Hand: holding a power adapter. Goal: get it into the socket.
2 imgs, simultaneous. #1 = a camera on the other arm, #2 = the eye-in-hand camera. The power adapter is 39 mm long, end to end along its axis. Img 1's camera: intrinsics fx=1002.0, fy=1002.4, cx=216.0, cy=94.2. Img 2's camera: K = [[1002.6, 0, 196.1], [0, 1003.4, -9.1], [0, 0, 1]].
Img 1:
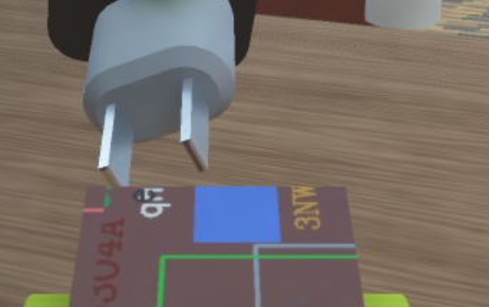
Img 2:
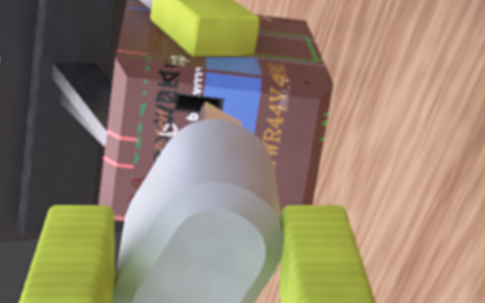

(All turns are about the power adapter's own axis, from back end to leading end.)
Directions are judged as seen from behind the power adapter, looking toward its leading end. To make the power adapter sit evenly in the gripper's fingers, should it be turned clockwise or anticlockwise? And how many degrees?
30° anticlockwise
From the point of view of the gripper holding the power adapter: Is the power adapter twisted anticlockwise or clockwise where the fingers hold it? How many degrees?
30° clockwise
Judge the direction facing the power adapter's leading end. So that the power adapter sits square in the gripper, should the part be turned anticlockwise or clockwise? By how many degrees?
30° clockwise
